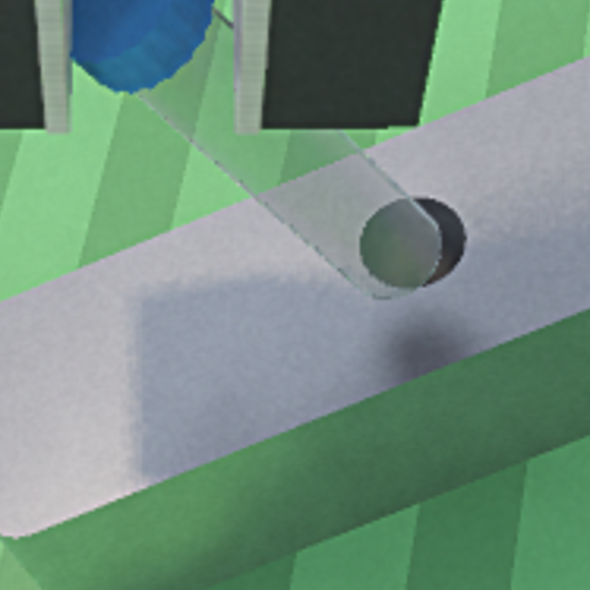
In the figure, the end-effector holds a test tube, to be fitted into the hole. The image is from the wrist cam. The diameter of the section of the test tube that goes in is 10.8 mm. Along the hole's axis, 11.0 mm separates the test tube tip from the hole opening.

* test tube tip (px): [399, 257]
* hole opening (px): [412, 242]
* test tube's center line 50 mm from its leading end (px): [133, 12]
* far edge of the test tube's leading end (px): [389, 221]
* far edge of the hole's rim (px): [399, 199]
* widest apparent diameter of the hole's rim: 108 px
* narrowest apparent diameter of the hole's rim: 90 px
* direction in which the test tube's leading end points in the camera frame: [0.58, 0.43, 0.69]
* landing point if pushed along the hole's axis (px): [414, 307]

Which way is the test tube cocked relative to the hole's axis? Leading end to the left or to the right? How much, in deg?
right, 18.4°

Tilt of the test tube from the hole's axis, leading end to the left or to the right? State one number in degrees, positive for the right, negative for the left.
18.4

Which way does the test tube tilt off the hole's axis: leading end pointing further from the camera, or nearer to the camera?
nearer

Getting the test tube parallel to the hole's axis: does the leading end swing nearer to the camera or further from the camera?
further

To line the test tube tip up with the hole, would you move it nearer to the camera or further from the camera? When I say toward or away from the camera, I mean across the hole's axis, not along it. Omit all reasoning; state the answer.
further

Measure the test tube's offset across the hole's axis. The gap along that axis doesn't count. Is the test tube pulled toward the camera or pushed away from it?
pulled
